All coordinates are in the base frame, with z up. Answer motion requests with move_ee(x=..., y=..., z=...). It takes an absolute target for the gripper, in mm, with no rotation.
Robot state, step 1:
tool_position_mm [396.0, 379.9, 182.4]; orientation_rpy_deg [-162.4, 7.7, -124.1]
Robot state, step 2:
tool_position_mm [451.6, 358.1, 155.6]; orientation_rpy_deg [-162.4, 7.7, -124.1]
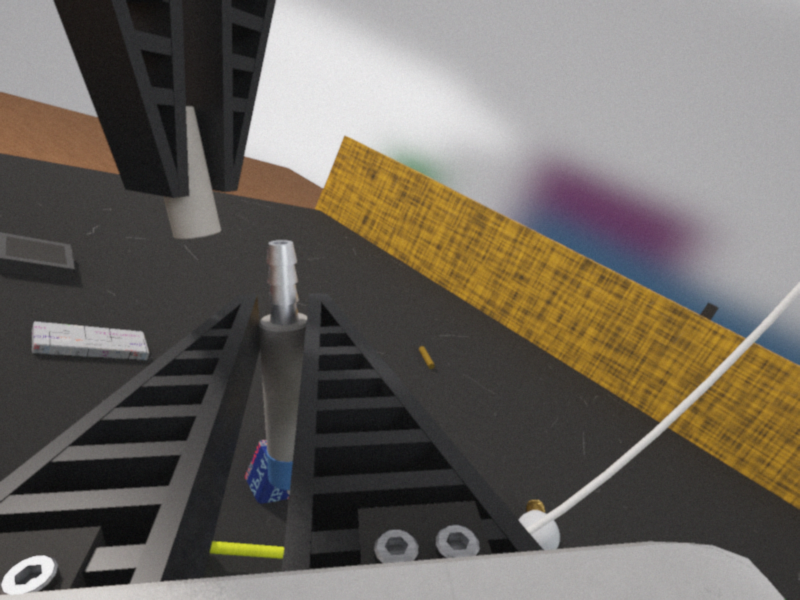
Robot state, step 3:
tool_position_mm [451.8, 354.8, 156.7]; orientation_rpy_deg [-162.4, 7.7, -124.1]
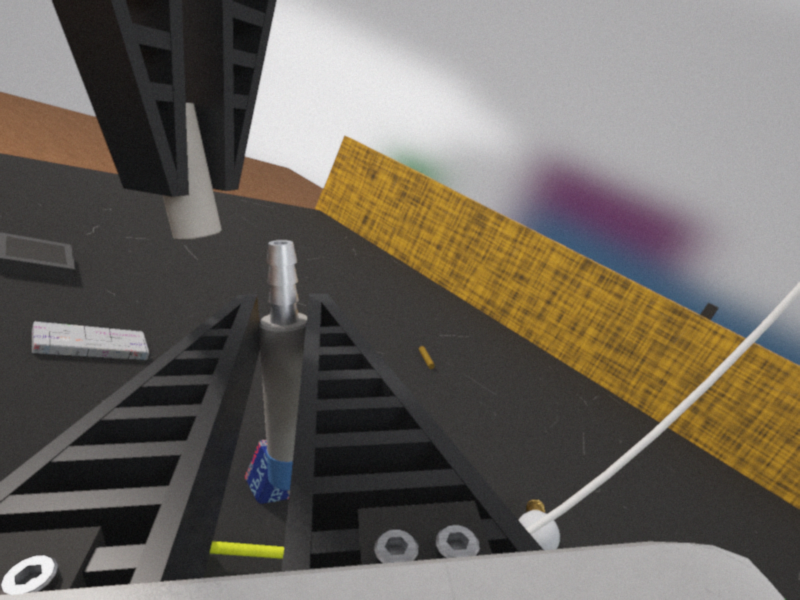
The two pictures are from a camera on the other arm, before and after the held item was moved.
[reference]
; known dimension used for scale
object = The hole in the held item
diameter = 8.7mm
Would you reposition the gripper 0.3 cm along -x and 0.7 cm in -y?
move_ee(x=448.8, y=347.8, z=156.7)
